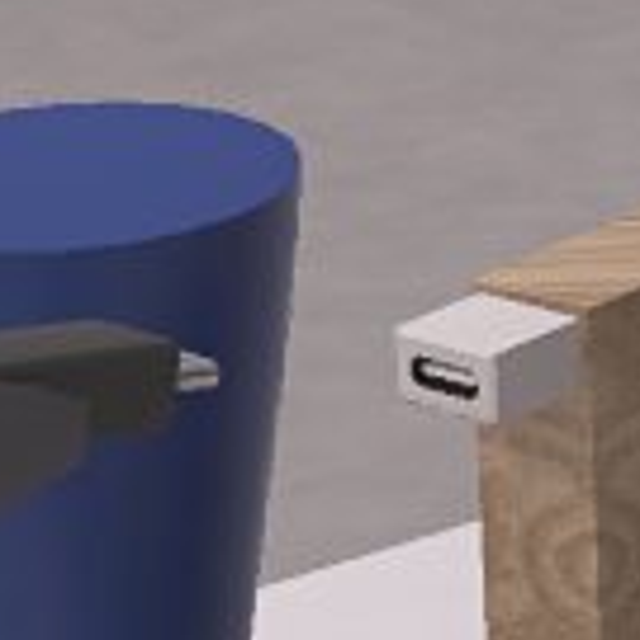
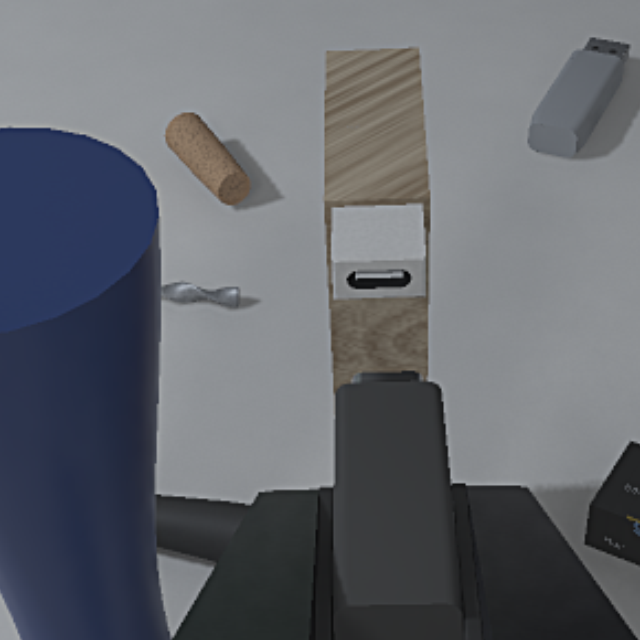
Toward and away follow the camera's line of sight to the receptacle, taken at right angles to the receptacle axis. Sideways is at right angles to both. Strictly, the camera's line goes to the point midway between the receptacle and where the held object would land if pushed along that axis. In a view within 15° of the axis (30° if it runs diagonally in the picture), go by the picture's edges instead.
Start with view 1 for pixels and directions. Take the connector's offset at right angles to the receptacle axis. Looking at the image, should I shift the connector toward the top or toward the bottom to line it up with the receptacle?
Shift it toward the bottom of the image.
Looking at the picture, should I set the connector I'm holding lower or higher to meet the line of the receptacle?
lower
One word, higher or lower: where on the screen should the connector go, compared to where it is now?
lower
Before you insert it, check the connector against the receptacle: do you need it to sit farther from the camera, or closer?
Farther
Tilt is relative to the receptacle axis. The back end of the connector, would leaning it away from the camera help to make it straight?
Yes
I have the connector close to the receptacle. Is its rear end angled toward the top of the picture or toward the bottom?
Top
